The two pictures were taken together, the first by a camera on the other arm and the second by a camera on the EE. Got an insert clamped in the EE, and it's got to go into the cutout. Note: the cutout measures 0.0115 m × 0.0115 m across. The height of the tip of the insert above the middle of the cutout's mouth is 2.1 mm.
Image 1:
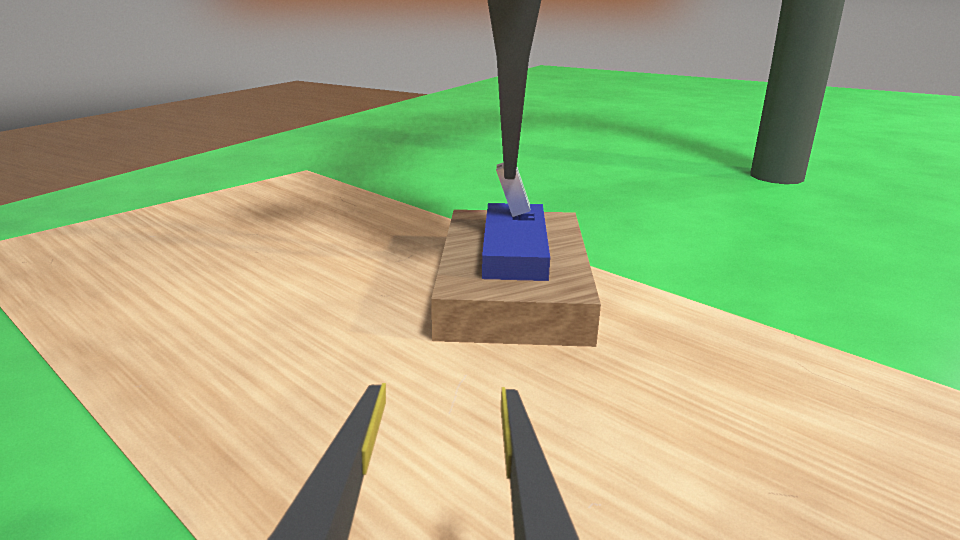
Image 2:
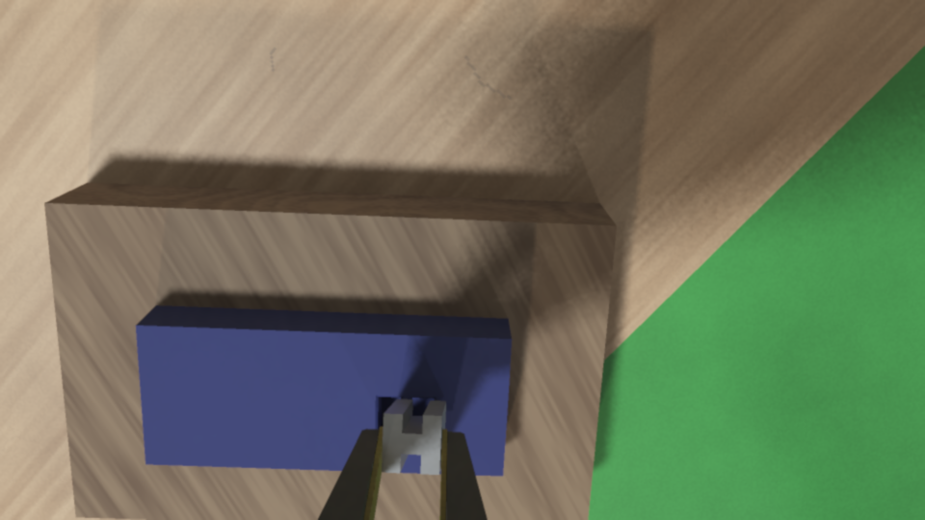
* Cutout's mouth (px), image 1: (523, 216)
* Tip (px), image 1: (521, 210)
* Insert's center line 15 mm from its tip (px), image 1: (512, 185)
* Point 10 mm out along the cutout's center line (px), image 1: (523, 198)
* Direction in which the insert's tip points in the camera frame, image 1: [0.34, 0.85, 0.41]
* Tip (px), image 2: (420, 424)
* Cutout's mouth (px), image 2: (405, 423)
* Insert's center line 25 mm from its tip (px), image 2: (412, 442)
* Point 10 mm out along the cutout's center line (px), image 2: (402, 447)
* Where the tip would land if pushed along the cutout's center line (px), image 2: (420, 420)
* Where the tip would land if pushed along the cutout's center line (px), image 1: (521, 214)
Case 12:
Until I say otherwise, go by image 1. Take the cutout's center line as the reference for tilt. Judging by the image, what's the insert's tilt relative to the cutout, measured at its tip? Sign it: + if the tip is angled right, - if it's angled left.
20°
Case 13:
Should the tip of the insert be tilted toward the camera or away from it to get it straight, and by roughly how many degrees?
Toward the camera, 3°
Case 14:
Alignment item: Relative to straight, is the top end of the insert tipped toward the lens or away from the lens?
The top end is tipped 3° toward the lens.
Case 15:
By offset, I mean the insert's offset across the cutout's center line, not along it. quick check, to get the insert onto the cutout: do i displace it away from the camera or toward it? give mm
toward the camera, 3.2 mm
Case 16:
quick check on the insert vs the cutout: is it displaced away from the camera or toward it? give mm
away from the camera, 3.2 mm
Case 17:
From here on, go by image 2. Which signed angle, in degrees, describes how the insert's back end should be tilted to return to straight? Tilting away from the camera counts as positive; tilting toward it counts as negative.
+20°
